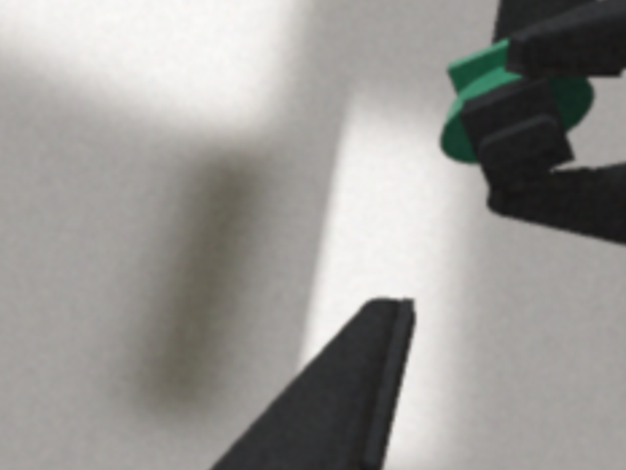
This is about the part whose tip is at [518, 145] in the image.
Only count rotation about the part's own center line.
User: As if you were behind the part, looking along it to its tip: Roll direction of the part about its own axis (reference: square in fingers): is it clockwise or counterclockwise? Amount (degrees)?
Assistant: 29° clockwise

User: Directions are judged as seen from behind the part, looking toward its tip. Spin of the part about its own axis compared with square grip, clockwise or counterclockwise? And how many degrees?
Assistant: 29° clockwise

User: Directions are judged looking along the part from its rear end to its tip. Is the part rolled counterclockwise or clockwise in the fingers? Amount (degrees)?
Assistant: 29° clockwise
